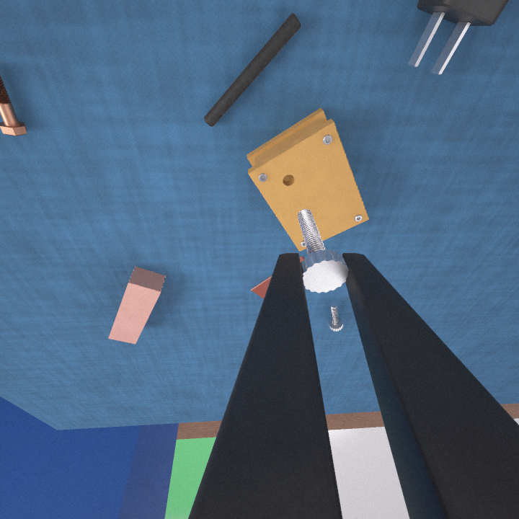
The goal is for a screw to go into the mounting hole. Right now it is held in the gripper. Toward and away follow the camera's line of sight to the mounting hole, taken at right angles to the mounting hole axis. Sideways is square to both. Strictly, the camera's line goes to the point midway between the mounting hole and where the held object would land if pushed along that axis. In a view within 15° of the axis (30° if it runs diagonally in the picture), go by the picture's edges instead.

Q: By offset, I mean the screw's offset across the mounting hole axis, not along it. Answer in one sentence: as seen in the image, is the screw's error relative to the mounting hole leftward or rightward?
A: Its error is rightward.
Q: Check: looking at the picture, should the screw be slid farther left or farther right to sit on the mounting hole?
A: Farther left
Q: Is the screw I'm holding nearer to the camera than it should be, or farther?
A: It's nearer than it should be.
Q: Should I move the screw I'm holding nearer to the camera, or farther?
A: I should move it farther.
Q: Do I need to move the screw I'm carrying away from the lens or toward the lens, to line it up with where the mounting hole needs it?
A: I need to move it away from the lens.
